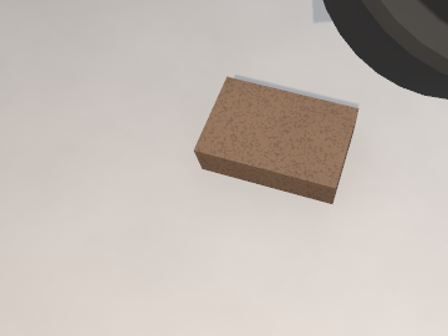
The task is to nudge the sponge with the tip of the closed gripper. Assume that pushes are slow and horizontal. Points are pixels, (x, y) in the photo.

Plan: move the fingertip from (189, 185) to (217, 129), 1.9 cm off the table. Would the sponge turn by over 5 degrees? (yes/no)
yes
